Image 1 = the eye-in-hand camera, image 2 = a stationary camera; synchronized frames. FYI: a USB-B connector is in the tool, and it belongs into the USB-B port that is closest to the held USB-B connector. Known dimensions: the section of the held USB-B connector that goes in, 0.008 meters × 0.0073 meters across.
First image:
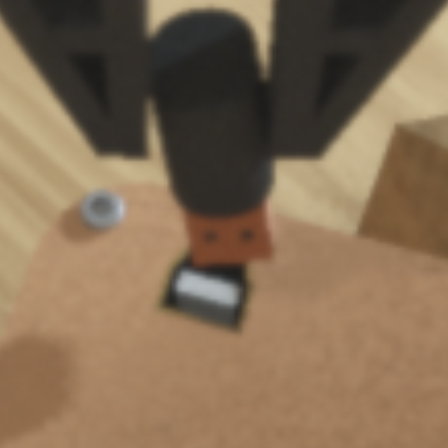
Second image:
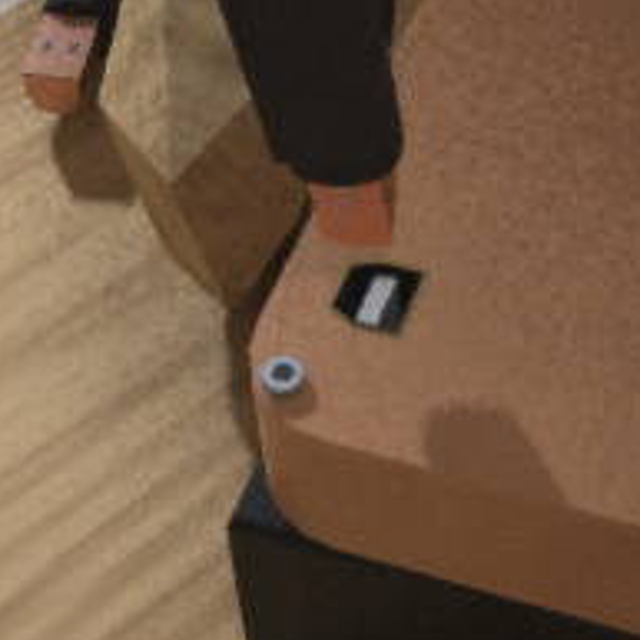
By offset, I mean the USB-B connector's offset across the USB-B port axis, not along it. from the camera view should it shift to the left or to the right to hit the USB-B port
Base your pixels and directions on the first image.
to the left
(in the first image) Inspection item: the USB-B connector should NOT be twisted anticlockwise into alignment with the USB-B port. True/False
True
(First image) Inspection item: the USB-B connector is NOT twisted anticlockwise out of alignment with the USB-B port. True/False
False
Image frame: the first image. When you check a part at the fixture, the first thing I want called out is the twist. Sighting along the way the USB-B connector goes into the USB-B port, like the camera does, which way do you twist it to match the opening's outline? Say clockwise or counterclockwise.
clockwise
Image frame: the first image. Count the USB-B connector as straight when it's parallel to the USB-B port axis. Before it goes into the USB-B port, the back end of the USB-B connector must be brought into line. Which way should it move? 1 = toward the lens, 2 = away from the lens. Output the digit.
1
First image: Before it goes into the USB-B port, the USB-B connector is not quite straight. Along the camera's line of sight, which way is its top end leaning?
Away from the camera
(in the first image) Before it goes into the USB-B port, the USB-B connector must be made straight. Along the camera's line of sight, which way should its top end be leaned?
Toward the camera
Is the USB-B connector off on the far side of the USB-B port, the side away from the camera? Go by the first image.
Yes
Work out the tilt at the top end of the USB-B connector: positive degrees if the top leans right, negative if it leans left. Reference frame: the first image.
-8°
